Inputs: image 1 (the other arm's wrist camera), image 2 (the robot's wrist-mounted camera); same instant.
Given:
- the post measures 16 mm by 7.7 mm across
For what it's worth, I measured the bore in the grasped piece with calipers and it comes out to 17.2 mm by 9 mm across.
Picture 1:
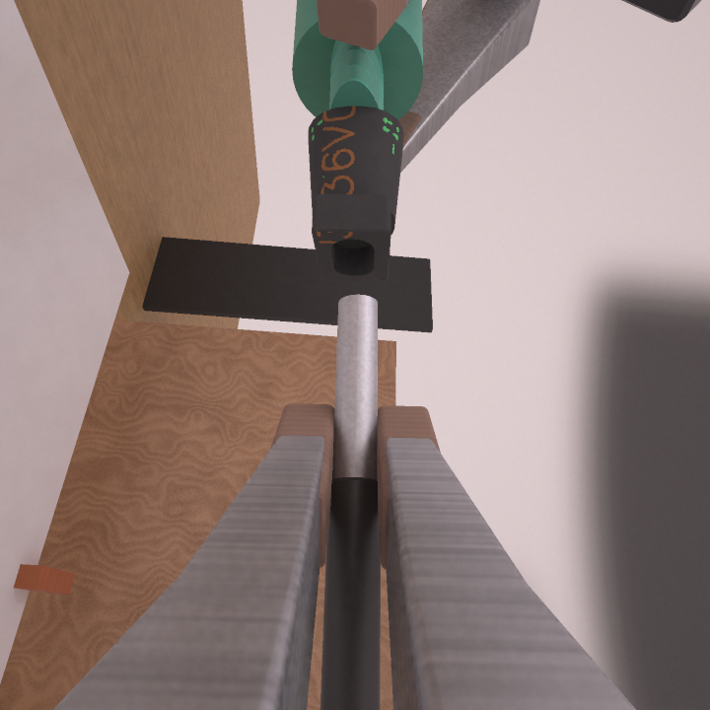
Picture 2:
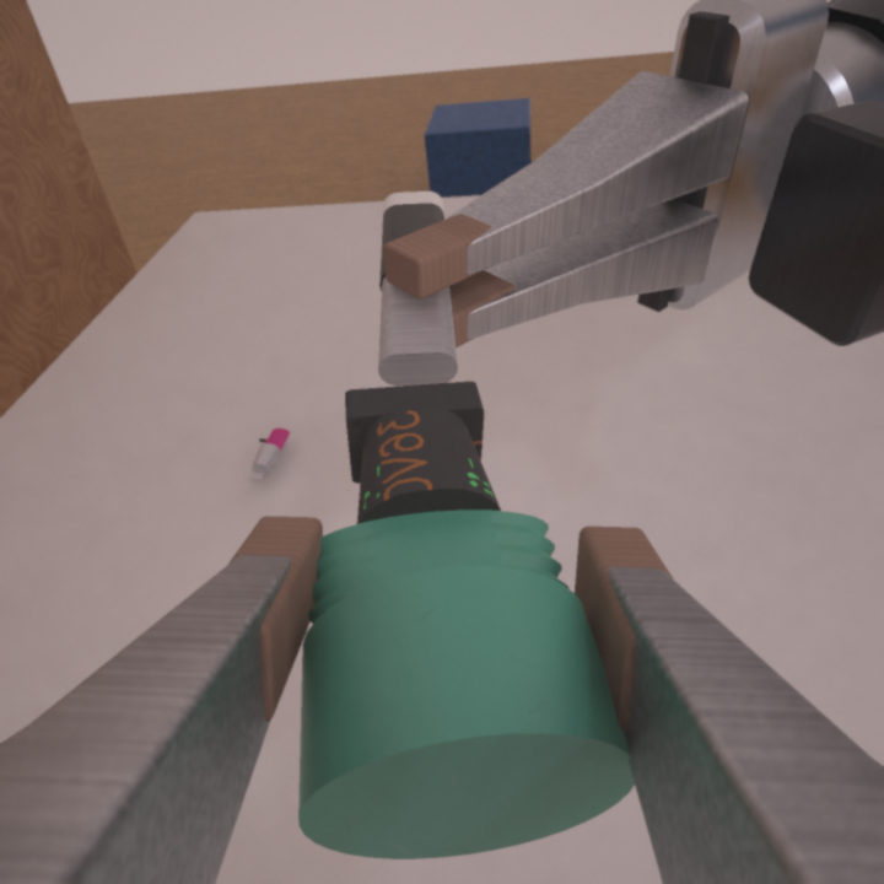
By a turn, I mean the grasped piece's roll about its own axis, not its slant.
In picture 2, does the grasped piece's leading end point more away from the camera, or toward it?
Away
